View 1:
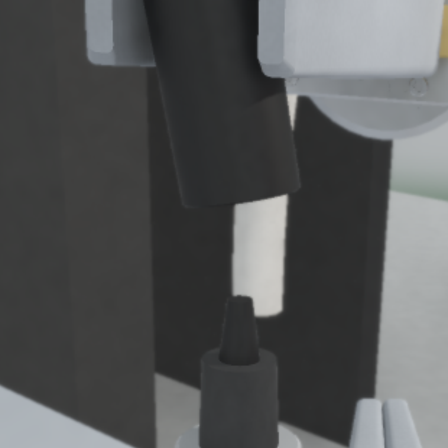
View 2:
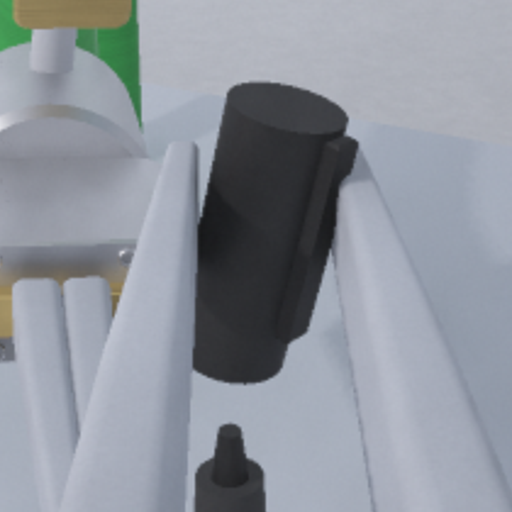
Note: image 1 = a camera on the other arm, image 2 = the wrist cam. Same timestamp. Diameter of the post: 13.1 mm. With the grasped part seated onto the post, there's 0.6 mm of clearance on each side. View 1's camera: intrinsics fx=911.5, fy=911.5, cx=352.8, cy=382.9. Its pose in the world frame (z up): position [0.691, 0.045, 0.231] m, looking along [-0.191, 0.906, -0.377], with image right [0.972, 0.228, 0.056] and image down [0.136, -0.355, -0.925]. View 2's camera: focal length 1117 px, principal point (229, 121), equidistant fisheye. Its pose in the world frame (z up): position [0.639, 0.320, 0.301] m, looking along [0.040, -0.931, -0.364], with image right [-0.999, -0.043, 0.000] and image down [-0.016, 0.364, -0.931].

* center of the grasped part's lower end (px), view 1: (242, 196)
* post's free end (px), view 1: (240, 298)
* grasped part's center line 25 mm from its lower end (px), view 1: (211, 15)
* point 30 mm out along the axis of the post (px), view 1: (242, 94)
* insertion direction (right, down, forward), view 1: [-0.06, 0.92, 0.38]
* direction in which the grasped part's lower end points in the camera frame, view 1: [0.13, 0.94, 0.32]
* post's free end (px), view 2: (229, 430)
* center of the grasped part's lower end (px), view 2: (229, 351)
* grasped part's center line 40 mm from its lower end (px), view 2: (284, 121)
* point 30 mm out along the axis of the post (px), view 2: (229, 272)
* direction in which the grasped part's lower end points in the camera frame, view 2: [-0.20, 0.90, 0.38]
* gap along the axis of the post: 16 mm
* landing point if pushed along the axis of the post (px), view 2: (229, 430)
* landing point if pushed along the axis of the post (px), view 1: (241, 298)
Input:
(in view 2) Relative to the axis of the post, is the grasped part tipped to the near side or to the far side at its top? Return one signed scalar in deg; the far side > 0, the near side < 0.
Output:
-1.4
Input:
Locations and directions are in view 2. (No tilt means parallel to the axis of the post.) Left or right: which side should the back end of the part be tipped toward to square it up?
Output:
Left
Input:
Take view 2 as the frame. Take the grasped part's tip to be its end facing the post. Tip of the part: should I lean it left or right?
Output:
Right.
